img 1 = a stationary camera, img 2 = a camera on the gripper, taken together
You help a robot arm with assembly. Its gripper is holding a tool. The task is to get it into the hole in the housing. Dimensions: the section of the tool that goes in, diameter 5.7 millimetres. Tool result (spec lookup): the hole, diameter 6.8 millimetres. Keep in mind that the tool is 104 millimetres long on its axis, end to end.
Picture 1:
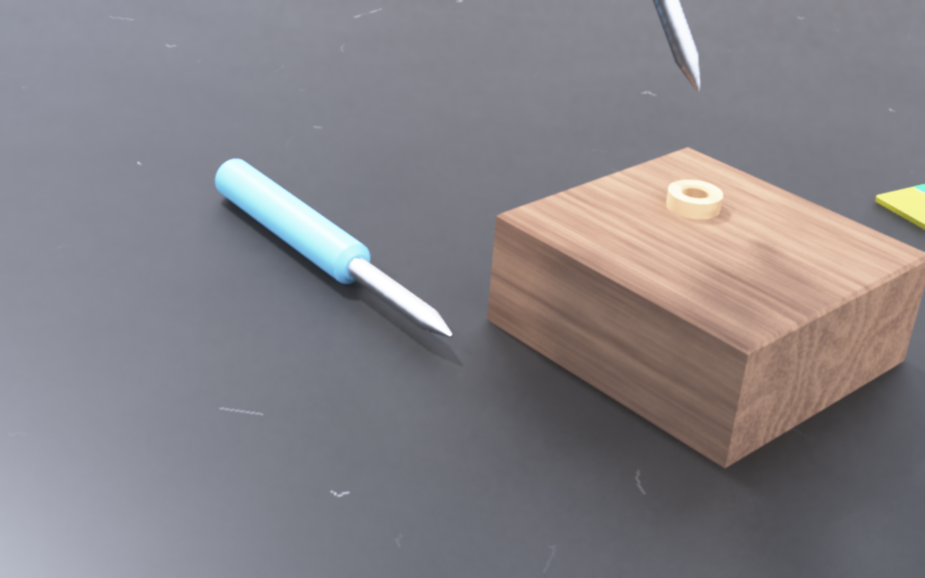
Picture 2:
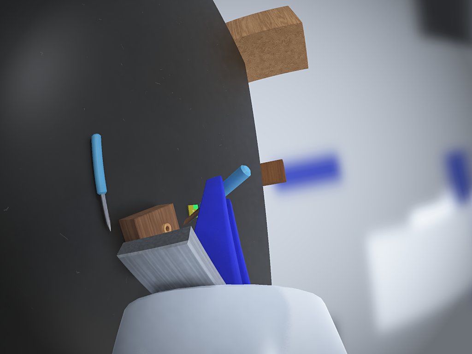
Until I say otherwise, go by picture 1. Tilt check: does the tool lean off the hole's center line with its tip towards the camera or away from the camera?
towards

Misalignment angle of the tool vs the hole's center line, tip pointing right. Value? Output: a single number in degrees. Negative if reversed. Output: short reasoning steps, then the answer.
Tip at (698, 91)
20 mm back along its center line: (670, 12)
If it were straight, that would be at (712, 10)
The difference has a component of 41.1 px left
At about 4.31 px/mm, that's 41.1 / 4.31 = 9.5 mm
Its back end leans asin(9.5 / 20) = 28° that way, so its tip points right
Final answer: 28

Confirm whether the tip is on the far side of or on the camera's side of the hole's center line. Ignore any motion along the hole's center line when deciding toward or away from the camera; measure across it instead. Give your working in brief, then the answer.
Picture 1: tip at (698, 91), hole at (695, 191)
Picture 2: tip at (183, 224), hole at (167, 228)
Let g be the gap along the axis, d the offset away from picture 1's camera, and s the offset to the right in picture 1
s ≈ -3.3 mm
In picture 1 it looks 23.8 mm out along the axis: 0.91 g + 0.42 d = 23.8
In picture 2 it looks -3.7 mm across the axis (down is positive): -0.81 d + 0.58 s = -3.7
Solving: g = 25.1 mm, d = 2.2 mm
Final answer: far side
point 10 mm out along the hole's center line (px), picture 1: (701, 154)
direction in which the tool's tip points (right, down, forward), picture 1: [0.38, 0.89, 0.25]
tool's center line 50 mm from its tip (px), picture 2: (208, 203)
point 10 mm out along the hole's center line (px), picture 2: (174, 228)
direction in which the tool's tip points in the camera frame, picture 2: [-0.66, 0.59, 0.47]
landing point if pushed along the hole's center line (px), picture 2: (166, 225)
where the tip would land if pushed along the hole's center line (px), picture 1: (683, 186)

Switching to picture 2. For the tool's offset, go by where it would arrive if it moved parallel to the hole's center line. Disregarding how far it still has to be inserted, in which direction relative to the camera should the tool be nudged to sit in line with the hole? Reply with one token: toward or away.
away
